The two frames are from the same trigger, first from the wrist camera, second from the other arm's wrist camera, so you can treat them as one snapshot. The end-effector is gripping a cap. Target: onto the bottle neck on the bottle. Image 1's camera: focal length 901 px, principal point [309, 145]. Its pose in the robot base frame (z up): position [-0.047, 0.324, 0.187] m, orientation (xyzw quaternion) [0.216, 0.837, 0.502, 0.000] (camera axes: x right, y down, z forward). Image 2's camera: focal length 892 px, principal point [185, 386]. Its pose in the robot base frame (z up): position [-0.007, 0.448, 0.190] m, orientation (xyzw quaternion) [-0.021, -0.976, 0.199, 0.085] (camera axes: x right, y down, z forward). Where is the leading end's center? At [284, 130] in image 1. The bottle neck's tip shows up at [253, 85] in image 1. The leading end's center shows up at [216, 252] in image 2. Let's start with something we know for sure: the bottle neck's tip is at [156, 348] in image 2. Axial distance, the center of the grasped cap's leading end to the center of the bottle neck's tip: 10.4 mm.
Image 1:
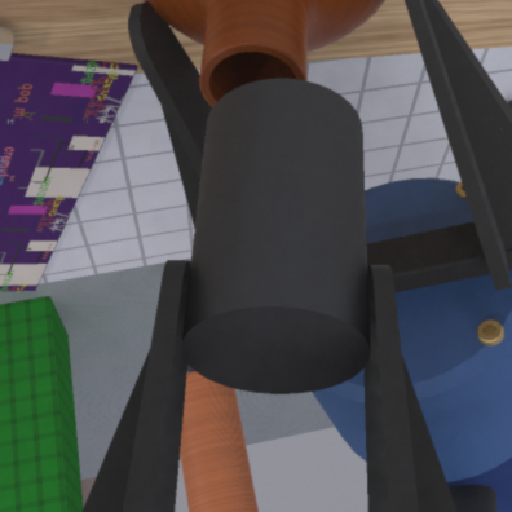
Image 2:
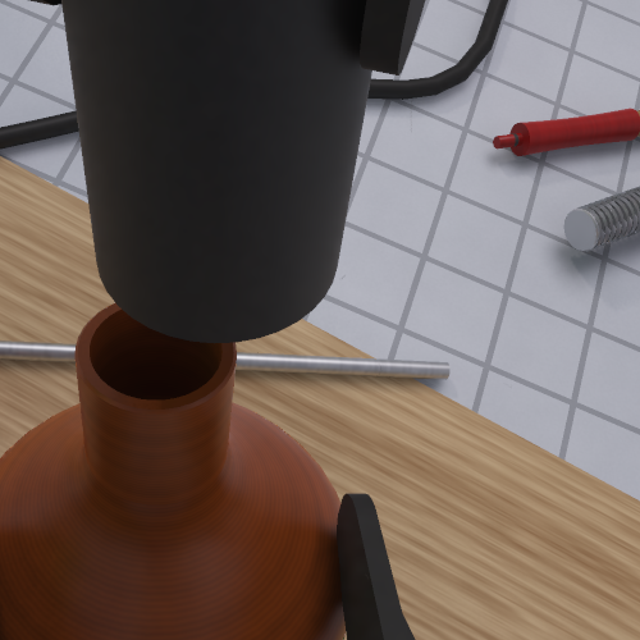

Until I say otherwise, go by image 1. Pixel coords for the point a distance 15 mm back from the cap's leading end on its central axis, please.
[280, 235]
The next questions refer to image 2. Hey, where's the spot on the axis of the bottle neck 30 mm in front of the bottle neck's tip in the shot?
[154, 10]
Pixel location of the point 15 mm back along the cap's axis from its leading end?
[220, 84]
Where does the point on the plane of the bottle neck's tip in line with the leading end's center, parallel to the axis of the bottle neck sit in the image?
[210, 343]
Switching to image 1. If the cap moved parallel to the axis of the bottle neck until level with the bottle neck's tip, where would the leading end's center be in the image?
[286, 73]
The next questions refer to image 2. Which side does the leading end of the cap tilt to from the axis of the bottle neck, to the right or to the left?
right
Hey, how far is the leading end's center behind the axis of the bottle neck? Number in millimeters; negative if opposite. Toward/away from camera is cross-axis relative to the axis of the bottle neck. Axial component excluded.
1
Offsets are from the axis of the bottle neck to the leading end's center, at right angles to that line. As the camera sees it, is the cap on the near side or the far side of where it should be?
the far side
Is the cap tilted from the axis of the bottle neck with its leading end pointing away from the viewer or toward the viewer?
away
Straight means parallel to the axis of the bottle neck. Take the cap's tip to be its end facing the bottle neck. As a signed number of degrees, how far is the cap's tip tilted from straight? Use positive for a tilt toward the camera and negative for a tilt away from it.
-4.0°
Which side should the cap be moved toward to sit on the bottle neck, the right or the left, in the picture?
left
